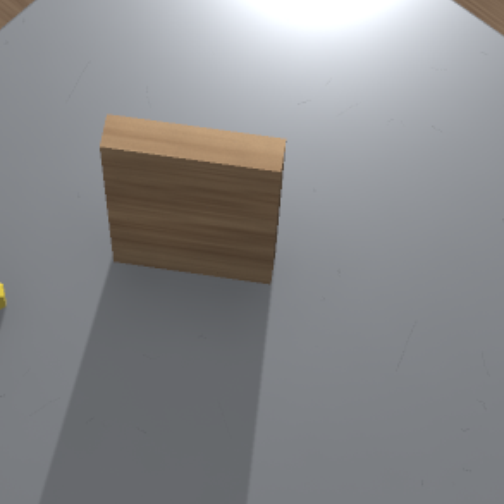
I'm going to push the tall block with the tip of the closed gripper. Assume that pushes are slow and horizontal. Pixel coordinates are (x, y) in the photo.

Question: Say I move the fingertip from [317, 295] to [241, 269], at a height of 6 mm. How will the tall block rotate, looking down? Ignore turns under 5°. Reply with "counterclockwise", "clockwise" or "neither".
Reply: neither
